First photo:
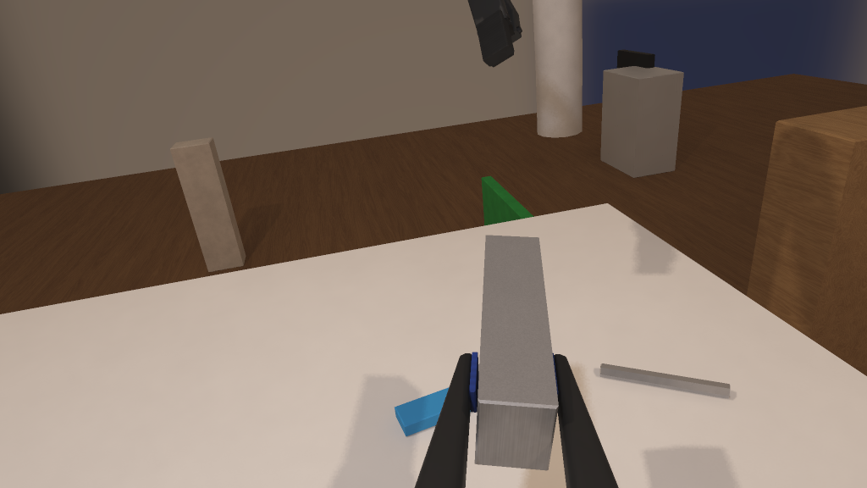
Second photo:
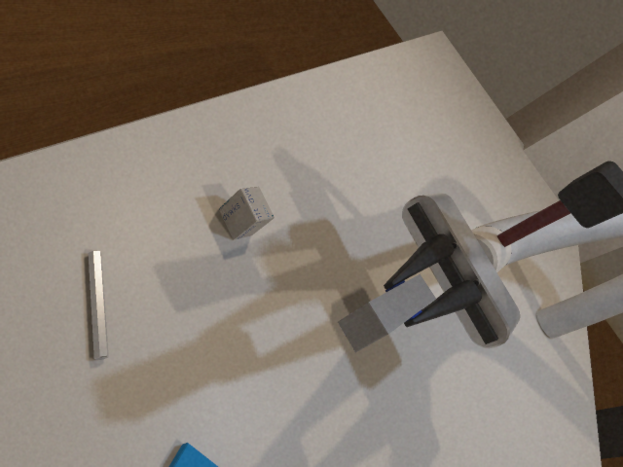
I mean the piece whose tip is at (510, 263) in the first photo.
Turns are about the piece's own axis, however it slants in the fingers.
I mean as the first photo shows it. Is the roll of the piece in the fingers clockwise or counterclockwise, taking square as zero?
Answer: clockwise
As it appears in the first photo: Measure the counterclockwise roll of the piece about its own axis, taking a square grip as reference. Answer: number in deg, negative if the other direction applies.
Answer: -5
